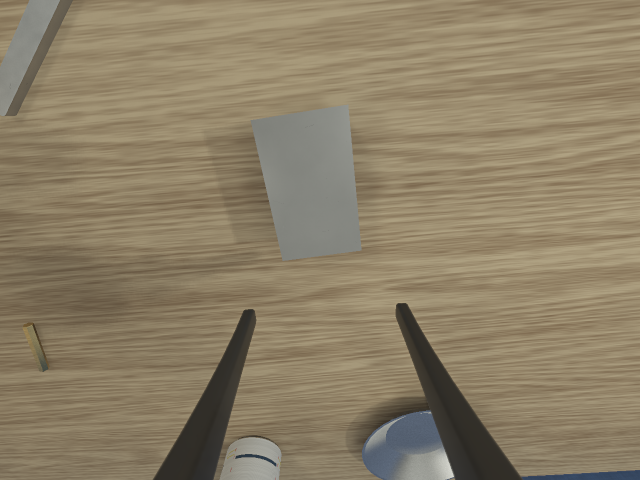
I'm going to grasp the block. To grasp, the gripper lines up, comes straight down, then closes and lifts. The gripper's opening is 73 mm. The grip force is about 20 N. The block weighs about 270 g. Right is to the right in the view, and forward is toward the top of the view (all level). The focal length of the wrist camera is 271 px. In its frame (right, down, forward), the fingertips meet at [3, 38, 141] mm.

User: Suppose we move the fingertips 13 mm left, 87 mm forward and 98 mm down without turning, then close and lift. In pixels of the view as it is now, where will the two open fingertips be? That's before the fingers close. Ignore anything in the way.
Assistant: [253, 128] and [355, 124]

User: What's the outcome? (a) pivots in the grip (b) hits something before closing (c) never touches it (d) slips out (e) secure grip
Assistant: e
